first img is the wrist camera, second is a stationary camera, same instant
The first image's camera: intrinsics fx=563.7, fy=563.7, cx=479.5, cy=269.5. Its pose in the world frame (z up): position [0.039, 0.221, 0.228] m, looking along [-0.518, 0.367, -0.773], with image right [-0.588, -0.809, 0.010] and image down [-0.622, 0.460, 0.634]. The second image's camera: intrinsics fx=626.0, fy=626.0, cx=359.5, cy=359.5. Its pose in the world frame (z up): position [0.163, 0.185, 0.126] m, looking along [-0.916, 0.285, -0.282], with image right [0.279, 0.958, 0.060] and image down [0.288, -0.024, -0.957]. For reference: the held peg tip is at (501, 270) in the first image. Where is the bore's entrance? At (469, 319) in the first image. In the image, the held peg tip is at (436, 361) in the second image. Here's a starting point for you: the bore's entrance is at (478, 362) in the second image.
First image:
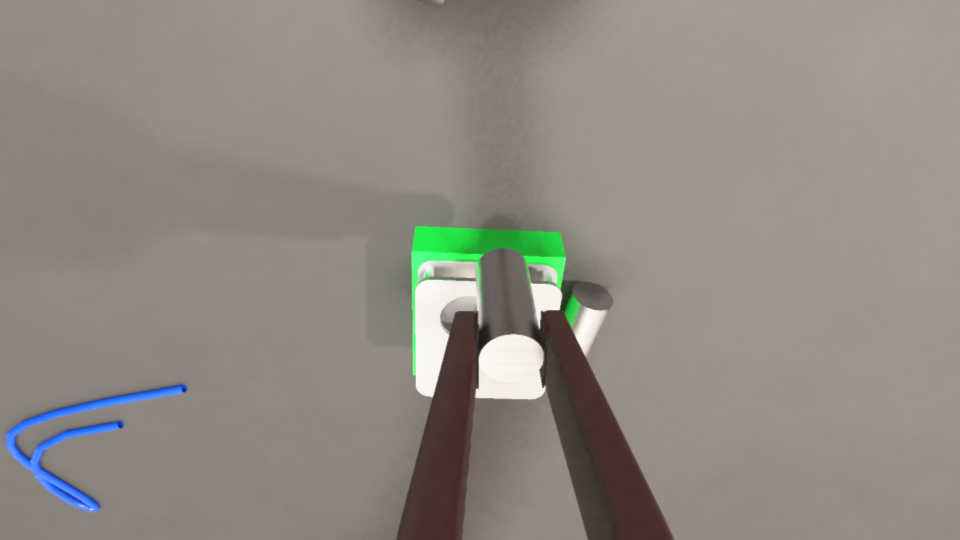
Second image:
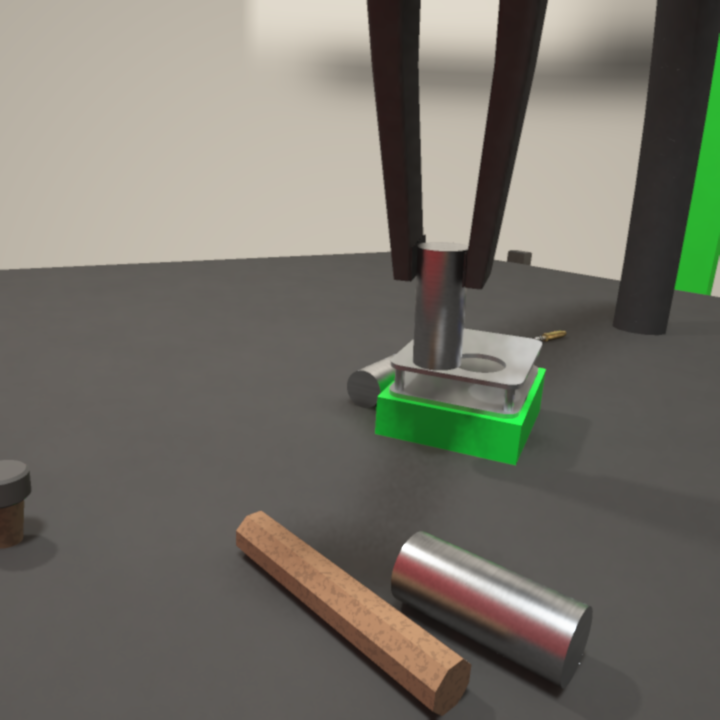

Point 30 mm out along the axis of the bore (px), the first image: (469, 365)
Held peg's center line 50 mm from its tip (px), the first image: (511, 354)
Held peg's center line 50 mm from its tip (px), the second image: (443, 252)
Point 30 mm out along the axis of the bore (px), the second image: (484, 304)
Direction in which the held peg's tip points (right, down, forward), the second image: [-0.01, 0.94, 0.35]
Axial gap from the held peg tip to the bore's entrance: 10.3 mm
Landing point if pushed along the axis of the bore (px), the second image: (435, 382)
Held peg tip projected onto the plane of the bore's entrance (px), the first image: (500, 256)

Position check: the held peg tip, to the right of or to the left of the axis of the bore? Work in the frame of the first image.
Right

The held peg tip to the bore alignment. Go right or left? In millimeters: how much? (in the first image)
Left, 15.0 mm

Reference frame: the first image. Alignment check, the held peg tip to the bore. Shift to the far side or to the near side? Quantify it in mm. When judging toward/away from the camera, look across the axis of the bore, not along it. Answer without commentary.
Far side, 34.3 mm

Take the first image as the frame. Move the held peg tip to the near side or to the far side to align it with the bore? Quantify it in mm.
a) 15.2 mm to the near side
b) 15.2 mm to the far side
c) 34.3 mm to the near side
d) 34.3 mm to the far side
d
